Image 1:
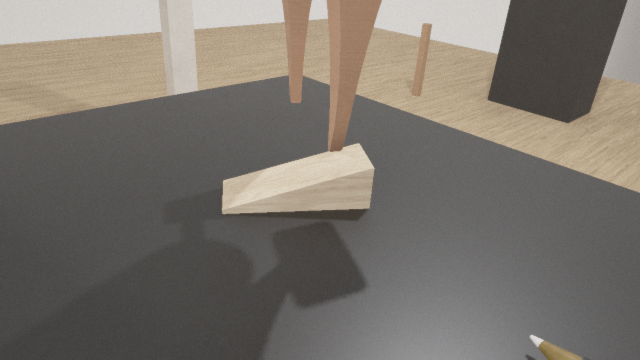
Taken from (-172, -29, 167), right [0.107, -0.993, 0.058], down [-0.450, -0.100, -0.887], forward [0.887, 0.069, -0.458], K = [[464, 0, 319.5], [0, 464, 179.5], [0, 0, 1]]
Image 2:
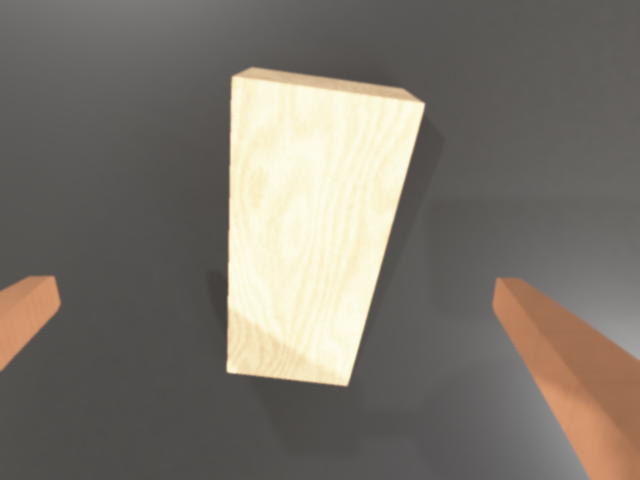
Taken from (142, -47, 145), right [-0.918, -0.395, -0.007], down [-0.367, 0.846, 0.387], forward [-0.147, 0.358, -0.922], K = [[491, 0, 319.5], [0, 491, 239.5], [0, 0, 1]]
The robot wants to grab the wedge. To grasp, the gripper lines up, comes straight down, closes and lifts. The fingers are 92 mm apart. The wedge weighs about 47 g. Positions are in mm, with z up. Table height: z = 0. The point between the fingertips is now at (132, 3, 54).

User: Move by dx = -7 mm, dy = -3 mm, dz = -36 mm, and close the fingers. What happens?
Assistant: It's held firmly, and lifts cleanly.
